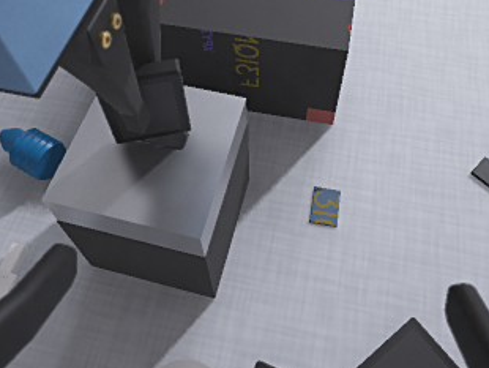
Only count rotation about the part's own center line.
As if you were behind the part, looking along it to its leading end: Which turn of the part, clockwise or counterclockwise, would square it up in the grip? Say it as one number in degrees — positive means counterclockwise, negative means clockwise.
-26.2
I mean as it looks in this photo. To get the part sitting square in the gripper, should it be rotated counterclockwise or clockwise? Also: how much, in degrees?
clockwise, 26.2°
